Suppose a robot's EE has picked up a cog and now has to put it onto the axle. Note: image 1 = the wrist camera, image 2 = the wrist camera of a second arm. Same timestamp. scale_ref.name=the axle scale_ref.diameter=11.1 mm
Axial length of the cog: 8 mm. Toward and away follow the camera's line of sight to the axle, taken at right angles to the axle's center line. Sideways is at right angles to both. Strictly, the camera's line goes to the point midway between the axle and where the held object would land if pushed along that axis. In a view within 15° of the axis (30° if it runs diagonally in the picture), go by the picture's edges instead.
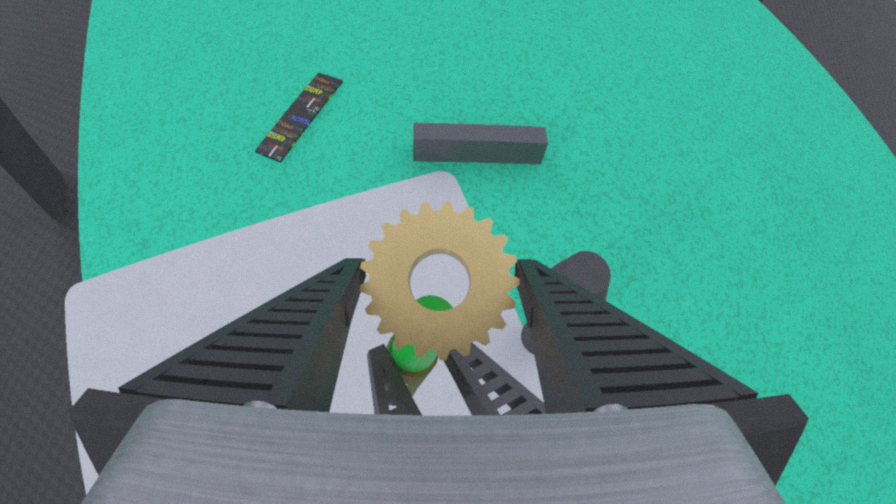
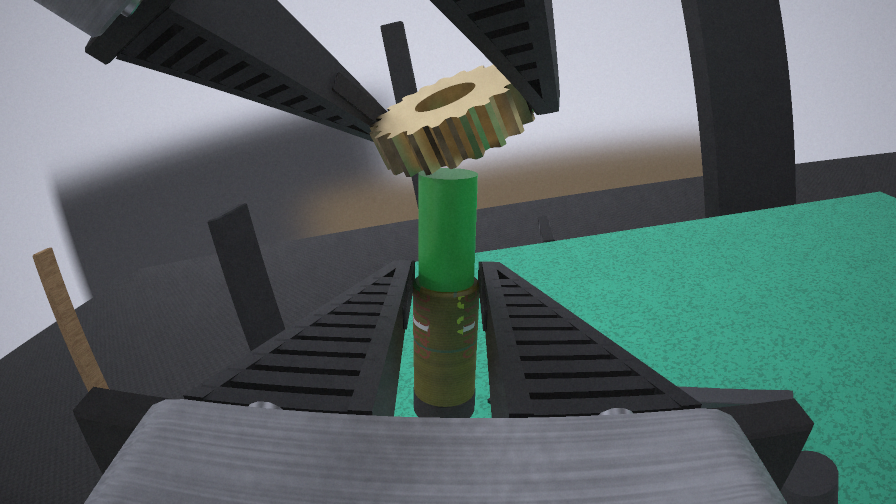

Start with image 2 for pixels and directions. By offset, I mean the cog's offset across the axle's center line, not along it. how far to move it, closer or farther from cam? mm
closer, 4 mm
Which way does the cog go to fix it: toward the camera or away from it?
Toward the camera, 4 mm.
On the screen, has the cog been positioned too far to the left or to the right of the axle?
It has been positioned too far to the right.
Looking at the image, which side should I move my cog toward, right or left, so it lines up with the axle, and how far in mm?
Left, 2 mm
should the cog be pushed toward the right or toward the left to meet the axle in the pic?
toward the left
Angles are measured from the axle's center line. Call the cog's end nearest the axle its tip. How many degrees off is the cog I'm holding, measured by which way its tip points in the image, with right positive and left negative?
23°
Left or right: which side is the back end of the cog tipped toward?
Left
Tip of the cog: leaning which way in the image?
Right
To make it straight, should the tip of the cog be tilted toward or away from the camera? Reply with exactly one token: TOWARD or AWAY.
TOWARD
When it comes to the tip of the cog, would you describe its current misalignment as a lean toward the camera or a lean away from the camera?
Away
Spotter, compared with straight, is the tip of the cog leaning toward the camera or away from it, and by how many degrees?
Away from the camera, 14°
